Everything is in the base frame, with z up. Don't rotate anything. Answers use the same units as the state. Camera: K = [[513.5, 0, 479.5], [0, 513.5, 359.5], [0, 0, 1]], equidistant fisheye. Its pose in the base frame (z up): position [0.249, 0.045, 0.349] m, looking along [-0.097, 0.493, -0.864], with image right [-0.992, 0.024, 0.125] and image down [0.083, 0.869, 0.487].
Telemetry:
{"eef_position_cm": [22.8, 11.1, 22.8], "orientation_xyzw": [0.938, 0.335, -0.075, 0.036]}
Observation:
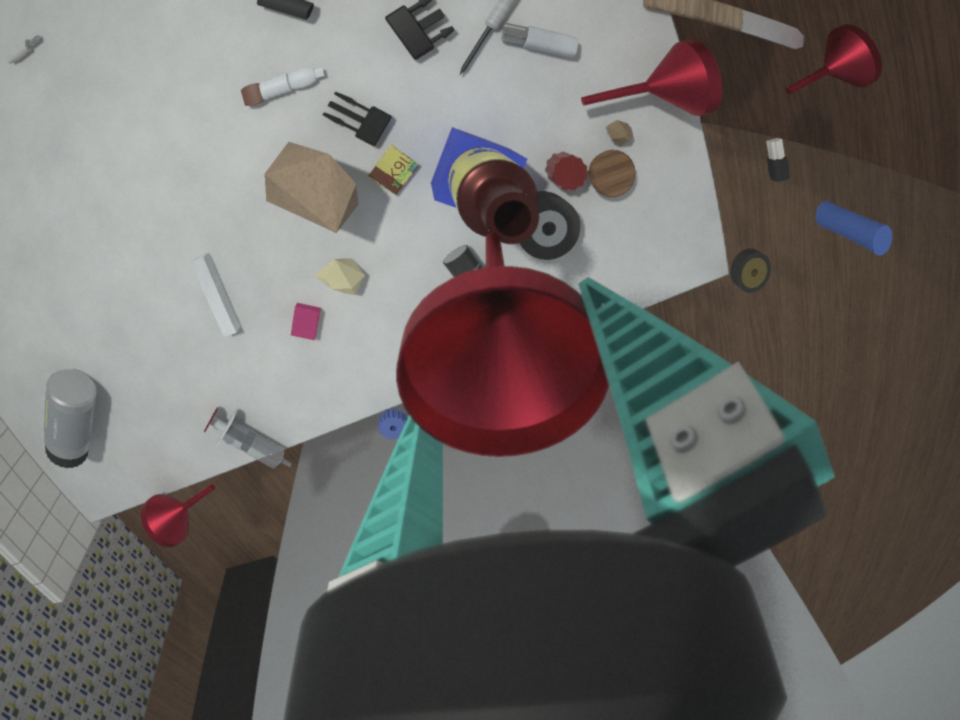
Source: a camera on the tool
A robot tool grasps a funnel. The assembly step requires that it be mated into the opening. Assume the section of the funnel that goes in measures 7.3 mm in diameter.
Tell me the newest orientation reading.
[0.938, 0.335, -0.075, 0.036]
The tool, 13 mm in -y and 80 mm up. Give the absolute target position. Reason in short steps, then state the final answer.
Now at [22.8, 11.1, 22.8]
Move by [0.0, -1.3, 8.0]
x: 22.8 + 0.0 = 22.8
y: 11.1 - 1.3 = 9.8
z: 22.8 + 8.0 = 30.8
So: [22.8, 9.8, 30.8]
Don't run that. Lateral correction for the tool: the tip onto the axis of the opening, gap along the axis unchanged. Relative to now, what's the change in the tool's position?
[-0.8, -0.8, 0.0]
